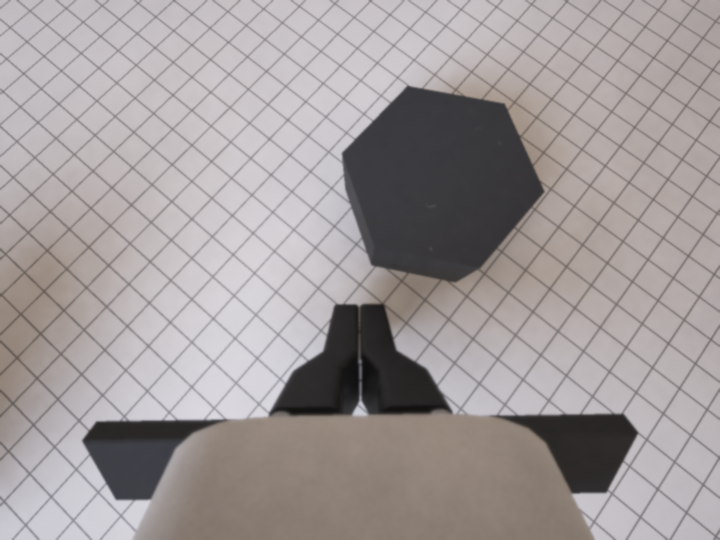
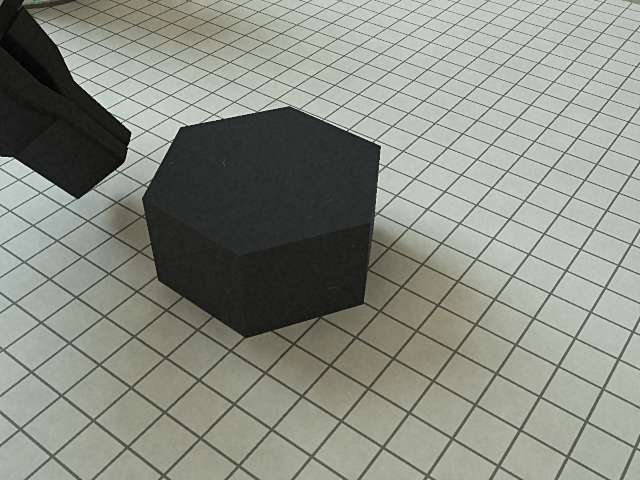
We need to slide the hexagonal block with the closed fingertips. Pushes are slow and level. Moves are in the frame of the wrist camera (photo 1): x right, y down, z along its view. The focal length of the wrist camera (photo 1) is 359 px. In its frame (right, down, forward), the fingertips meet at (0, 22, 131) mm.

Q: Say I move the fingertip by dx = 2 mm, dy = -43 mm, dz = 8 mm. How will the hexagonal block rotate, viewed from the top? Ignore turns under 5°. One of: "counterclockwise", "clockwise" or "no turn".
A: clockwise

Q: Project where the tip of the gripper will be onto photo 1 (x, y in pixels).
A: (364, 216)

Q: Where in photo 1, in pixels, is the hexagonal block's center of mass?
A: (433, 190)

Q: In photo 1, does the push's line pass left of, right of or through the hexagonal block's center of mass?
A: Left of it

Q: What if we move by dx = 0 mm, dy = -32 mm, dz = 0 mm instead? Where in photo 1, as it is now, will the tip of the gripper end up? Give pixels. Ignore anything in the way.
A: (359, 243)

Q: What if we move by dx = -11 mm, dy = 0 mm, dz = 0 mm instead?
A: (329, 330)

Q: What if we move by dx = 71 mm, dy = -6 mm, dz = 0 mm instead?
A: (554, 315)

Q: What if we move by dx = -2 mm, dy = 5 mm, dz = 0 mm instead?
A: (354, 344)

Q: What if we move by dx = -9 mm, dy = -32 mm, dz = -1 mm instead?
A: (335, 242)
